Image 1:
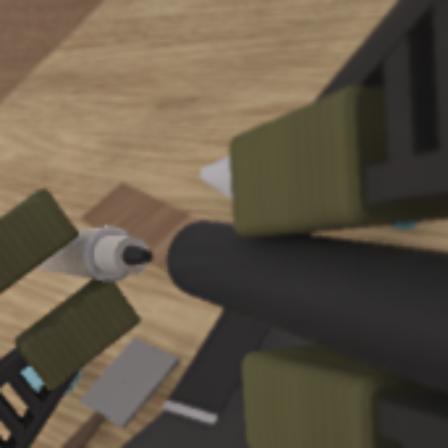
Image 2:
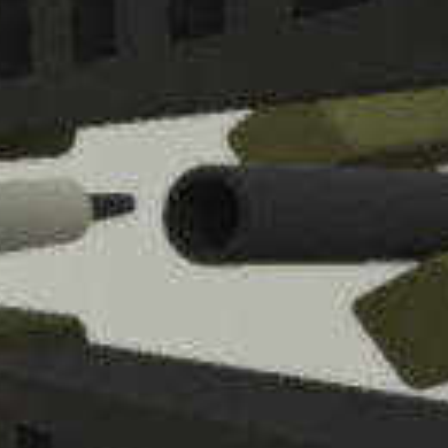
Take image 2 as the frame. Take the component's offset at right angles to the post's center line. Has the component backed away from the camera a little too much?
Yes
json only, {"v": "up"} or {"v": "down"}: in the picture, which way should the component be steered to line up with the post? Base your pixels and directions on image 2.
{"v": "up"}
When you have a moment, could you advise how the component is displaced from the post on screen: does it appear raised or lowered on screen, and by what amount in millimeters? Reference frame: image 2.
Lowered, 1.7 mm
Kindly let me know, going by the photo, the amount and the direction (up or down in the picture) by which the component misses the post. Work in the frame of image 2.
Down, 1.7 mm
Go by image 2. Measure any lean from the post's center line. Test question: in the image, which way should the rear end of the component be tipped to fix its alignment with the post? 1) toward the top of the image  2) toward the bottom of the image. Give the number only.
1
